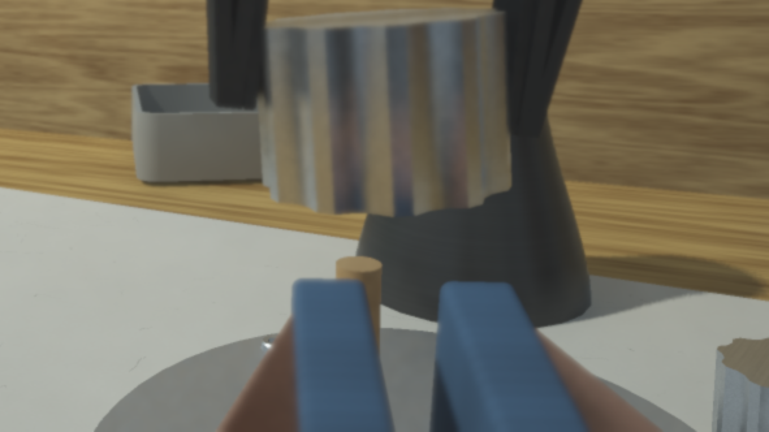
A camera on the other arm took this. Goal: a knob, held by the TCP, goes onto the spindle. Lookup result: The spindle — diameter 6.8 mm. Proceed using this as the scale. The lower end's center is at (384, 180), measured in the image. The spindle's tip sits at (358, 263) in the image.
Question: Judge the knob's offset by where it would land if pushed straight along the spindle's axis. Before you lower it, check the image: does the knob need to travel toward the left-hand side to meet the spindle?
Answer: Yes

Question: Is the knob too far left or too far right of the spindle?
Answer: right

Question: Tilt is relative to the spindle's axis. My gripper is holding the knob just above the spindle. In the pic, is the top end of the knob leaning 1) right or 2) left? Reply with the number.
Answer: 2

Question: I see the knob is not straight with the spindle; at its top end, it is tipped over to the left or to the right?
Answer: It is tipped to the left.

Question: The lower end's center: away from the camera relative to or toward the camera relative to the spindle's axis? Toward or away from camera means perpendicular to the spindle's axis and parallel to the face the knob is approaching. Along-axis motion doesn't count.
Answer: Toward

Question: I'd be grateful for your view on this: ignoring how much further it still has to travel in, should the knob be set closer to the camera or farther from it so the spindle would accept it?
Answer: farther

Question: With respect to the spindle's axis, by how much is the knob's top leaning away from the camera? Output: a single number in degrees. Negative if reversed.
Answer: -1

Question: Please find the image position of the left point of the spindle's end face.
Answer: (335, 262)

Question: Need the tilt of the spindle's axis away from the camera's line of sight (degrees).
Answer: 71°

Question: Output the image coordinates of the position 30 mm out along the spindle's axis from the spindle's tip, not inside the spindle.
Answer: (362, 63)

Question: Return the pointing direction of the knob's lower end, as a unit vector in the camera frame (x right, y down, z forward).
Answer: [0.06, 0.99, 0.10]

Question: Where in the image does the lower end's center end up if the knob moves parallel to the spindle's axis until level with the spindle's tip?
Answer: (380, 336)

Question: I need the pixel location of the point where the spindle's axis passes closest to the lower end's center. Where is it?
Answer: (361, 139)
